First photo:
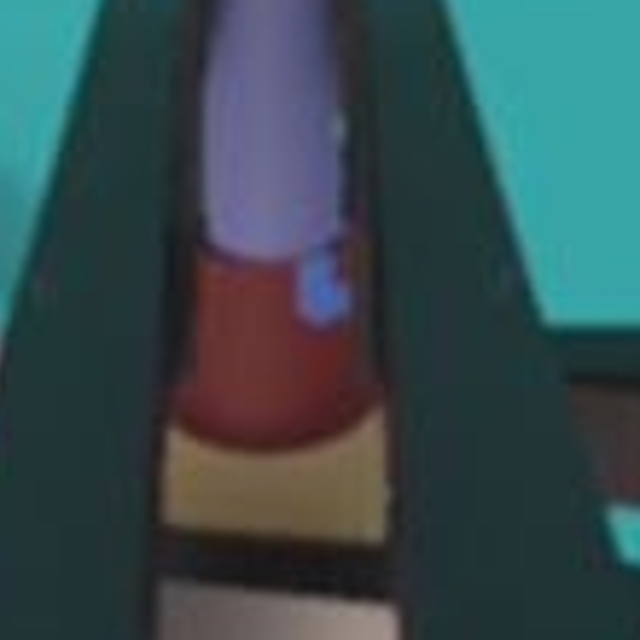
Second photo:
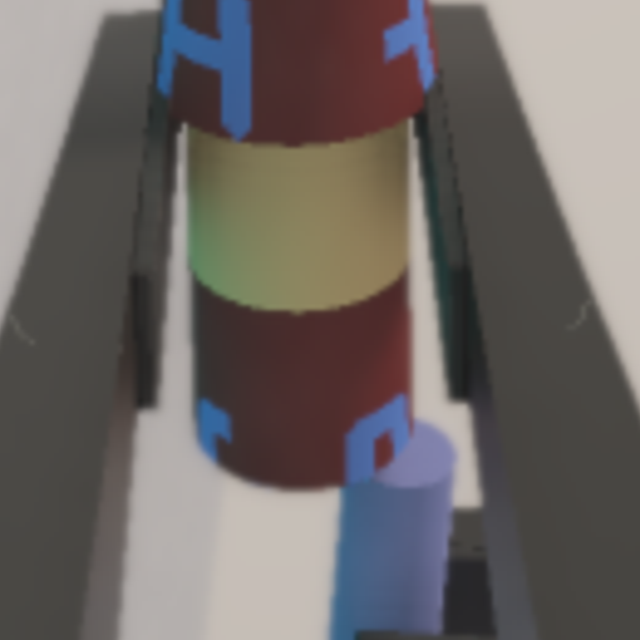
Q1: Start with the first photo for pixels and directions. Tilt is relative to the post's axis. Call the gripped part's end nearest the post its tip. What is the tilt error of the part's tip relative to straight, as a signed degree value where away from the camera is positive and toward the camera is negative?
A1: -5.5°
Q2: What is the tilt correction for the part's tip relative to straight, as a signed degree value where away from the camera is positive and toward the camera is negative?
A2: +5.5°
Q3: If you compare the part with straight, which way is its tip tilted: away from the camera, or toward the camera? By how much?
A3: Toward the camera, 5.5 degrees
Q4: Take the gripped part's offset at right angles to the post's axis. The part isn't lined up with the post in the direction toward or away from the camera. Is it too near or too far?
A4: Too far
